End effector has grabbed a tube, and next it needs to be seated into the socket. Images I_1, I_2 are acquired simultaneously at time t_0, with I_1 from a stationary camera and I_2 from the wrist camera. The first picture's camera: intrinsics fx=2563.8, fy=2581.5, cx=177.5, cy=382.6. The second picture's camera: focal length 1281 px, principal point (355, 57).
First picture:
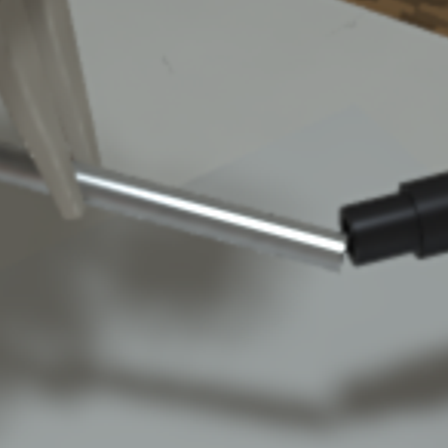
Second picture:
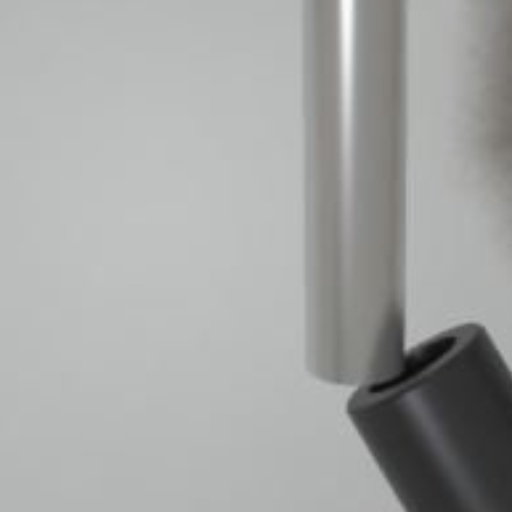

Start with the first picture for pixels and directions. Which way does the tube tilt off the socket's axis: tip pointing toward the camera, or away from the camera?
toward
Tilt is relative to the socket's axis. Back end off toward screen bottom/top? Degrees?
Toward screen top, 29°
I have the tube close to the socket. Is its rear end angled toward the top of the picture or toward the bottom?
Top
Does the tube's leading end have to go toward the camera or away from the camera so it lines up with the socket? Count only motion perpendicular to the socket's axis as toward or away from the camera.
away
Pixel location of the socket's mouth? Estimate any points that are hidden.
(348, 237)
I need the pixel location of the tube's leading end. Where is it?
(343, 253)
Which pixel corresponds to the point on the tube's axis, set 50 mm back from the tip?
(146, 200)
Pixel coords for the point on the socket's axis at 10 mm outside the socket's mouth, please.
(308, 246)
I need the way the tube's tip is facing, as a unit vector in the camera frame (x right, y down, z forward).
[0.96, 0.26, -0.12]
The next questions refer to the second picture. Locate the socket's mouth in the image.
(412, 364)
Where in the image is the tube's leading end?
(355, 363)
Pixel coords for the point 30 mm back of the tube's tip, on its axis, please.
(355, 54)
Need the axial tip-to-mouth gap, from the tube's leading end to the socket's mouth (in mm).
2.7 mm
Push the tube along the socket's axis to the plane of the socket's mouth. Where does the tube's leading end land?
(369, 388)
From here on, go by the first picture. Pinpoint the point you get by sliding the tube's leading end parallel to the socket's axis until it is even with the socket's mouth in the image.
(354, 250)
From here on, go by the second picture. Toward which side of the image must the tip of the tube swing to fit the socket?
Right
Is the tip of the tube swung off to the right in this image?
No.
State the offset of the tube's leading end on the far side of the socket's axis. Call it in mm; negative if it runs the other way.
1.2
